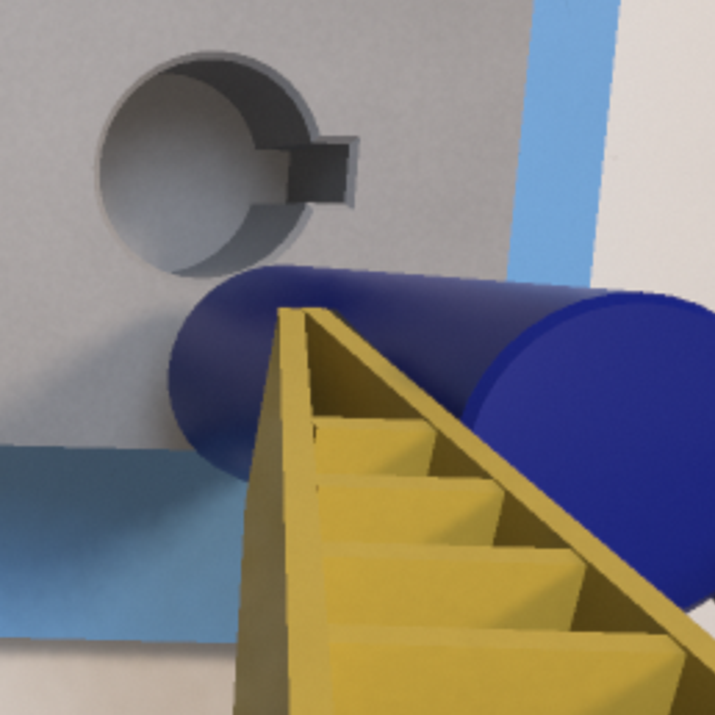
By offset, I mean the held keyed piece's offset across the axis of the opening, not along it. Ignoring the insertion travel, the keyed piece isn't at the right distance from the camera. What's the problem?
It's too far from the camera.
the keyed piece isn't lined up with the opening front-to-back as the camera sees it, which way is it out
back, away from the camera
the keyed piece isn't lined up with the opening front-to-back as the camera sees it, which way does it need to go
forward, toward the camera
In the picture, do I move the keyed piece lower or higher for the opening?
Move it higher in the picture.
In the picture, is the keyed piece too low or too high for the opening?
It's too low in the picture.
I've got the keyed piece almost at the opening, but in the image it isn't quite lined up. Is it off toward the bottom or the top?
bottom
